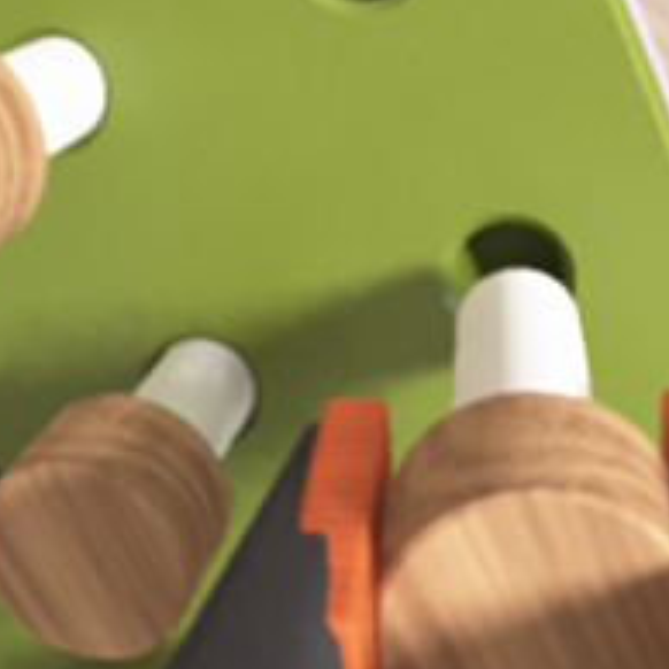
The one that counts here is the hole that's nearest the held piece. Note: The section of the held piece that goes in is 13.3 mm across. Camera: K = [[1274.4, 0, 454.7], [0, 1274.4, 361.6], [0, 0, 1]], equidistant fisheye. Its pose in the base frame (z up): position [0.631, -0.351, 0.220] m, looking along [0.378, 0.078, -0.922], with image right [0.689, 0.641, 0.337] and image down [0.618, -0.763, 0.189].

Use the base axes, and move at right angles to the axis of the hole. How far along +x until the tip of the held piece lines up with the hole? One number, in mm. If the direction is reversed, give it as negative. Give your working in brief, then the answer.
Move right ≈ -2.3 mm, along [0.80, 0.44, 0.40]
Move to the far side ≈ -1.2 mm, along [0.57, -0.77, -0.28]
x: -2.3 × 0.8 + -1.2 × 0.57 = -2.5 mm
Final answer: -2.5
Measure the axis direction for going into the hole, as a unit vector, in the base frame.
[0.18, 0.45, -0.87]
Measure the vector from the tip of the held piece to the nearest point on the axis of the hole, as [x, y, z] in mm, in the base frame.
[-2.5, -0.1, -0.6]
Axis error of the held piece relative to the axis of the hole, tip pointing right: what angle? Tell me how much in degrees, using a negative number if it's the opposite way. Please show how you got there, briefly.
Tip at [516, 326]
50 mm back along its center line: [534, 574]
If it were straight, that would be at [462, 569]
The difference has a component of 70.6 px right
At about 13.1 px/mm, that's 70.6 / 13.1 = 5.4 mm
Its back end leans asin(5.4 / 50) = 6° that way, so its tip points left
Final answer: -6
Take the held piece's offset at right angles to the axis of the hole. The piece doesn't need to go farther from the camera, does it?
No, it doesn't.
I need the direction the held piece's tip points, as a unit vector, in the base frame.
[0.11, 0.39, -0.91]
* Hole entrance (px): [507, 279]
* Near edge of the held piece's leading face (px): [529, 271]
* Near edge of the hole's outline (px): [519, 226]
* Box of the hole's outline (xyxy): [451, 224, 564, 331]
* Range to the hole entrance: 15.2 cm
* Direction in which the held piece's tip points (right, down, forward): [0.02, -0.40, 0.91]
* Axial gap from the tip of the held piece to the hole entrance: 10.9 mm
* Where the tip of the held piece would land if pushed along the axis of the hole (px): [523, 292]
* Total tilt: 6°
